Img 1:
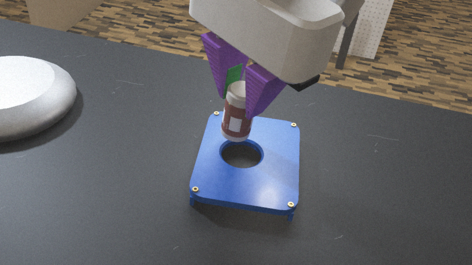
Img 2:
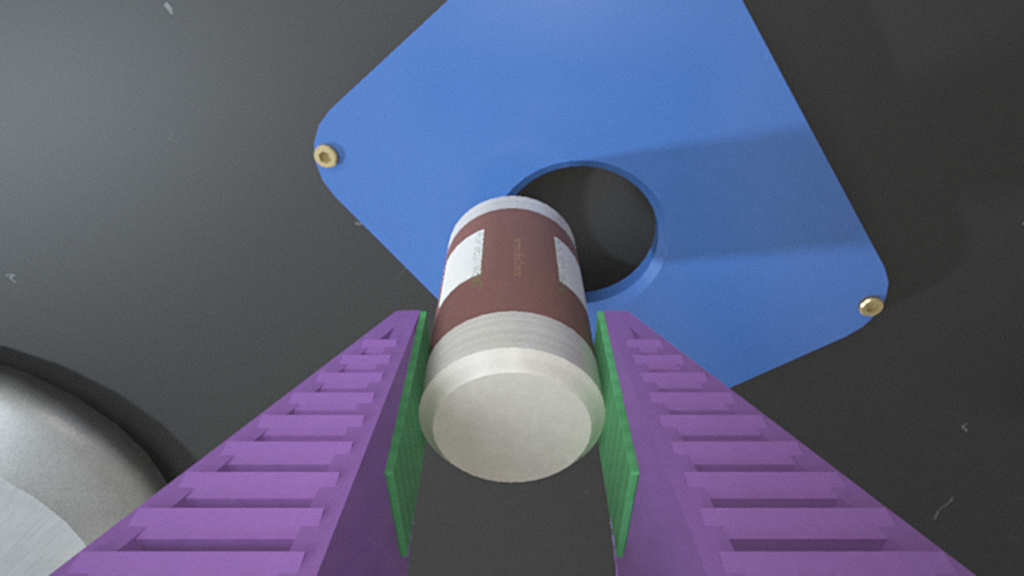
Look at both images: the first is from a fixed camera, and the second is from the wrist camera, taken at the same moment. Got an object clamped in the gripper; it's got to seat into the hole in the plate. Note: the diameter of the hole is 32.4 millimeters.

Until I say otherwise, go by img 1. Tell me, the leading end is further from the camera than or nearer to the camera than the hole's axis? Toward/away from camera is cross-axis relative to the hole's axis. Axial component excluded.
Further
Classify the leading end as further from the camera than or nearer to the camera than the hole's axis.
Further
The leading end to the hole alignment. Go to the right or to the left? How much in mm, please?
7.3 mm right
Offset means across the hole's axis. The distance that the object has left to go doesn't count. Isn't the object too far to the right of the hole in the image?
No
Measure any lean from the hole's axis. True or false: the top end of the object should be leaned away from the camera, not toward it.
True
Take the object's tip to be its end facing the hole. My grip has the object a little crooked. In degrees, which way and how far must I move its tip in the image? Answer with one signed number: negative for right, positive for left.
-4°
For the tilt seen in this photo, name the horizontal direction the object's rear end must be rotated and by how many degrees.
Left, 4°
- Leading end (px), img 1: (234, 133)
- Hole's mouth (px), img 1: (241, 152)
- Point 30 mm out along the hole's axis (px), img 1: (245, 123)
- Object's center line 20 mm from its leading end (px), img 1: (238, 114)
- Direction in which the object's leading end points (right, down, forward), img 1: [-0.14, 0.72, 0.68]
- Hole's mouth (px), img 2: (578, 244)
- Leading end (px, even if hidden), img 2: (512, 248)
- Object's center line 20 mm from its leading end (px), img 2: (512, 311)
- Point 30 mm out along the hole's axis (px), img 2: (580, 335)
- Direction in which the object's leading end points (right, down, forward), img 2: [0.00, -0.56, 0.83]
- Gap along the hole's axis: 9.4 mm
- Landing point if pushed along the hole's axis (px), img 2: (515, 225)
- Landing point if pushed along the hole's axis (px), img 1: (233, 142)
